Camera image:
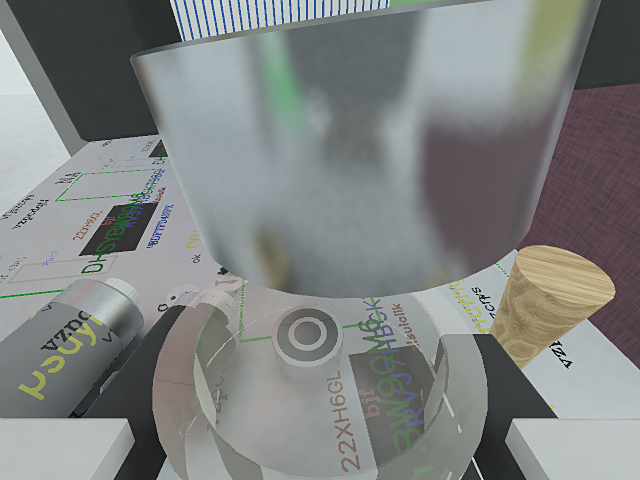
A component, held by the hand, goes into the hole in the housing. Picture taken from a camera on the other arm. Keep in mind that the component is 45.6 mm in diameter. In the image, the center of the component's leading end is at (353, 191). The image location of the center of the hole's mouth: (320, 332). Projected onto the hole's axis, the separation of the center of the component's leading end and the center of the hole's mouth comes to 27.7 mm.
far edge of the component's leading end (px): (350, 148)
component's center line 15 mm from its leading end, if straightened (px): (361, 80)
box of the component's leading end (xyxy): [201, 146, 530, 298]
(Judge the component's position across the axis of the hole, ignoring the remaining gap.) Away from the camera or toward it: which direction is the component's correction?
Toward the camera.
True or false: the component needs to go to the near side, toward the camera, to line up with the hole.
True
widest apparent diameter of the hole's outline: 253 px
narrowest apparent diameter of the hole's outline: 213 px
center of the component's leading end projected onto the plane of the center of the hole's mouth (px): (345, 319)
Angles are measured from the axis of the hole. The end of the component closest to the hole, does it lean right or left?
It leans right.
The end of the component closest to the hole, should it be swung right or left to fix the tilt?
It should be swung left.
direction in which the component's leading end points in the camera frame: [0.12, 0.83, 0.54]
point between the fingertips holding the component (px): (348, 105)
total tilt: 7 degrees
